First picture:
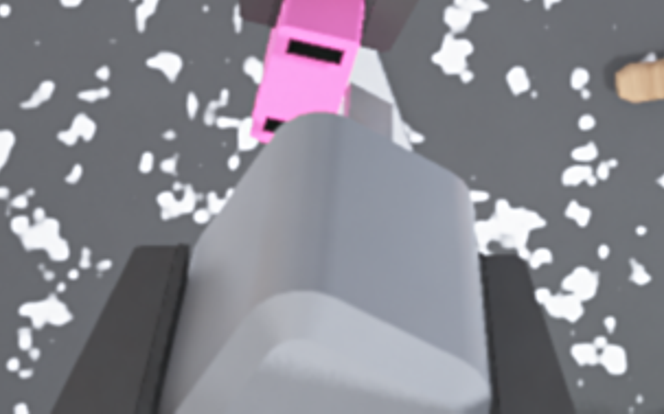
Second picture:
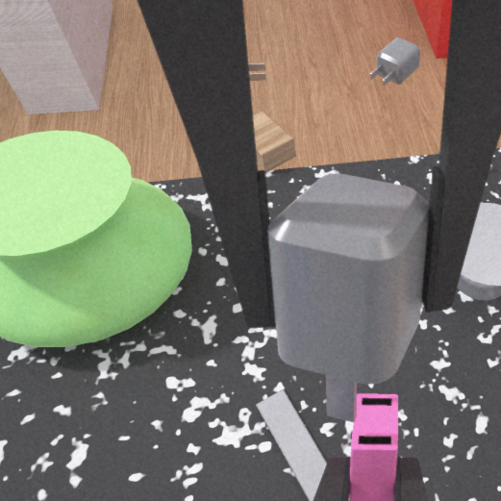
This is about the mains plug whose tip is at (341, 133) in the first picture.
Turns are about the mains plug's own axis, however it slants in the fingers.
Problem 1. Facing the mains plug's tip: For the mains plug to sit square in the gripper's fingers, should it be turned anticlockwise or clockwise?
Clockwise
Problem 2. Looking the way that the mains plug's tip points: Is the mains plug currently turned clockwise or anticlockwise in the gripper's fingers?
Clockwise
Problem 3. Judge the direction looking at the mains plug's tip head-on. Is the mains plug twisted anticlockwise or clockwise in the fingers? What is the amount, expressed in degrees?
29 degrees anticlockwise
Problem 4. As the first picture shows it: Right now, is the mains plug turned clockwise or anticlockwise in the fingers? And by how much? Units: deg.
29 degrees clockwise
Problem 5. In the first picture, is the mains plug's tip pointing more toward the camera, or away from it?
Away
